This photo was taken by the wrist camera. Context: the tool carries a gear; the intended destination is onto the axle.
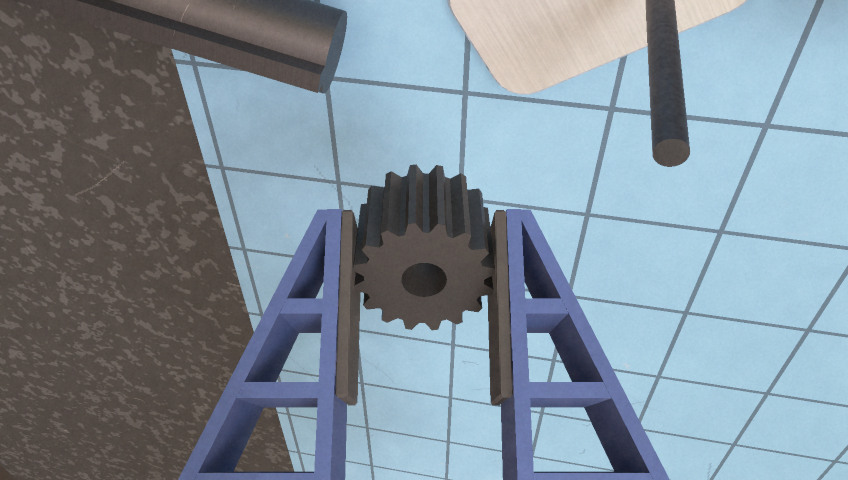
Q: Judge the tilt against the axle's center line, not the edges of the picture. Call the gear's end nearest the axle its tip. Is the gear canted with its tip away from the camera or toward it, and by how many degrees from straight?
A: Tip away from the camera, 8°
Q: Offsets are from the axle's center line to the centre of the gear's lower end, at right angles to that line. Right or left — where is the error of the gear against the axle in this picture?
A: Left
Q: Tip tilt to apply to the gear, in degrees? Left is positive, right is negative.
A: -11°
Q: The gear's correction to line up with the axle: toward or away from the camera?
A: Toward
